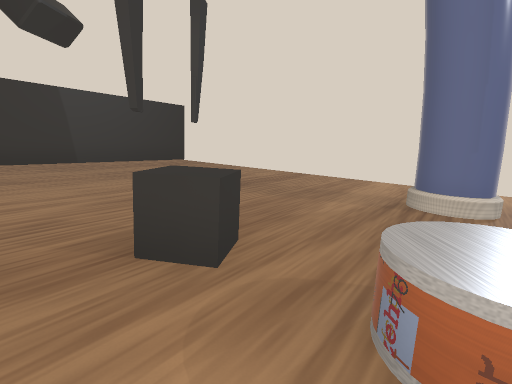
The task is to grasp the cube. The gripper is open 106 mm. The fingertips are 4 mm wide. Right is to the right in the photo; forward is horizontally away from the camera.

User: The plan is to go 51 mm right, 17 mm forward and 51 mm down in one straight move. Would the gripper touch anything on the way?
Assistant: Yes.
